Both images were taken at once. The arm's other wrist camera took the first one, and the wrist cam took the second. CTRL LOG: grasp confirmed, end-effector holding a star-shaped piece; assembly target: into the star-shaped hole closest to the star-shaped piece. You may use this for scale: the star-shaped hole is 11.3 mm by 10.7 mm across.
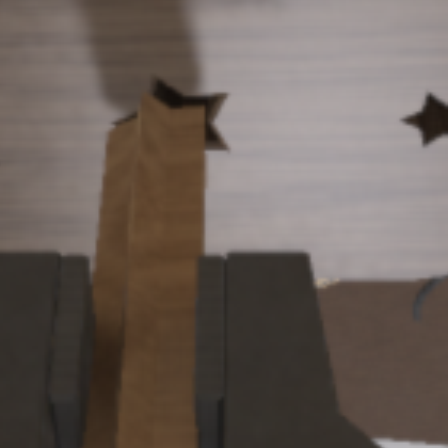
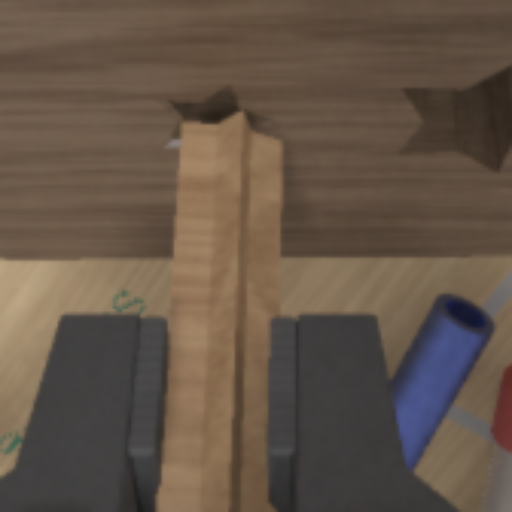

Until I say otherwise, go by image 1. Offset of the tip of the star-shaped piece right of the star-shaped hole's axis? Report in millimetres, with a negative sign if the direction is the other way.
-1.5
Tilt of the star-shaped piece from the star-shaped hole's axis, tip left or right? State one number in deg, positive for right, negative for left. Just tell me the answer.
0
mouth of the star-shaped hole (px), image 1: (176, 122)
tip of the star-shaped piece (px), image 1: (161, 130)
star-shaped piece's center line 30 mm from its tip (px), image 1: (149, 351)
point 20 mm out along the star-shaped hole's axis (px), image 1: (170, 259)
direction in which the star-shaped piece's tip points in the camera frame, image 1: [0.00, -0.62, 0.79]
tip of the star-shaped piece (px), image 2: (228, 141)
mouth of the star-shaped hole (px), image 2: (214, 123)
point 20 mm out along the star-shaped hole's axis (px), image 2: (206, 285)
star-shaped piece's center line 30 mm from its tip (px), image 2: (217, 398)
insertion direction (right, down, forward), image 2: [0.00, -0.79, 0.61]
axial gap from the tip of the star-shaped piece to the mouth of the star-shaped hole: 1.9 mm
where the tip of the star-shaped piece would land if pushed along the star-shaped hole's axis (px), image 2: (228, 126)
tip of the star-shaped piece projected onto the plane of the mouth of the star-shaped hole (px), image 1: (162, 118)
